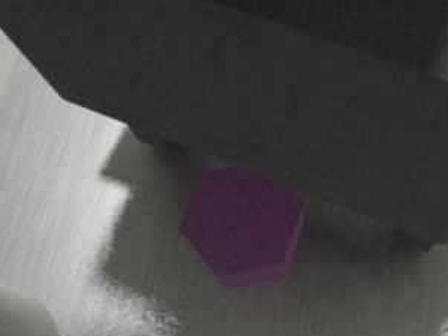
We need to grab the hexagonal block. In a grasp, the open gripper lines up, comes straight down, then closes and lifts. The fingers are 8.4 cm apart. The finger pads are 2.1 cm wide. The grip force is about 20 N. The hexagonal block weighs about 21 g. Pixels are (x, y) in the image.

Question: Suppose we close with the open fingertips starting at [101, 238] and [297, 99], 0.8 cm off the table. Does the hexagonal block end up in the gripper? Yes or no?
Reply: No
